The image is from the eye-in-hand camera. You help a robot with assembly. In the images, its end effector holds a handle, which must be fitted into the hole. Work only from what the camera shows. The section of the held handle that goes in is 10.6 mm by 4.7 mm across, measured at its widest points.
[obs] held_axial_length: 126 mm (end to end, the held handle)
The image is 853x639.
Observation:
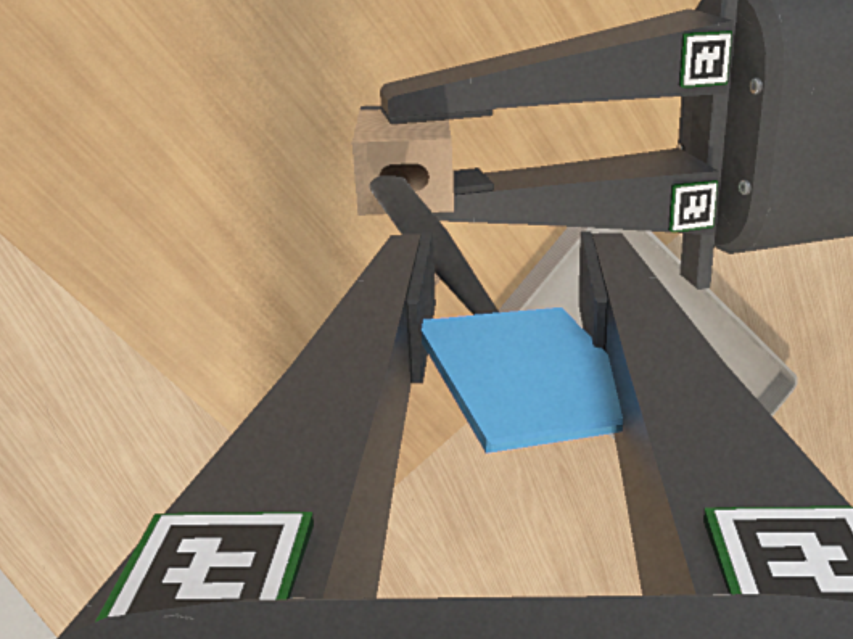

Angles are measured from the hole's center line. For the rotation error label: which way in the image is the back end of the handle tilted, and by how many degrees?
Right, 15°

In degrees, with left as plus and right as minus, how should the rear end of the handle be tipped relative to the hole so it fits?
+15°

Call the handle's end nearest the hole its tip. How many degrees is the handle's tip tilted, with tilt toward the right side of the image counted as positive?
-15°

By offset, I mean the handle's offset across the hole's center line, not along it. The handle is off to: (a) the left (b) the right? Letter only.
a

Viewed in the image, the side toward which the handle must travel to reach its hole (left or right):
Right

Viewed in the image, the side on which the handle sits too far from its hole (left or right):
Left

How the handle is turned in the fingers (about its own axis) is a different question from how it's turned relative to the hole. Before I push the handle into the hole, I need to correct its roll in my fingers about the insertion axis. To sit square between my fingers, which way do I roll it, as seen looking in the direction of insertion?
Counterclockwise

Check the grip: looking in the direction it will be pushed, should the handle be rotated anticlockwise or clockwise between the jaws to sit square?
It should be rotated anticlockwise between the jaws.

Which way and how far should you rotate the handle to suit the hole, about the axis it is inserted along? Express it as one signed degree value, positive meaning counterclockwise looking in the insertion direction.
+6°
